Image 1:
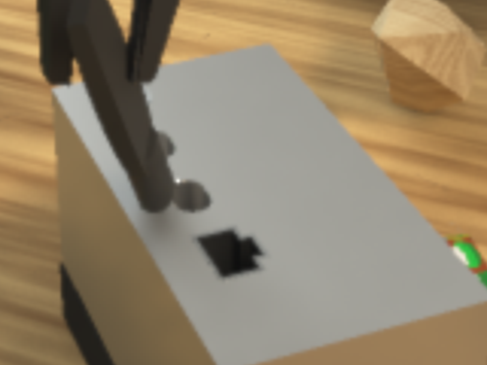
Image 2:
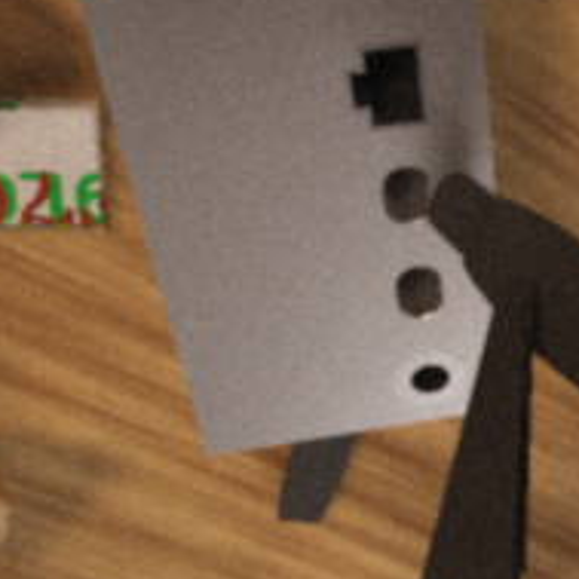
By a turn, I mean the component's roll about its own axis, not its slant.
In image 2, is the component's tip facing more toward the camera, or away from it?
away

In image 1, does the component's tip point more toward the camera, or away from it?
away

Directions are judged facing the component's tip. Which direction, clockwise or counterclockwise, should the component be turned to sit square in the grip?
clockwise
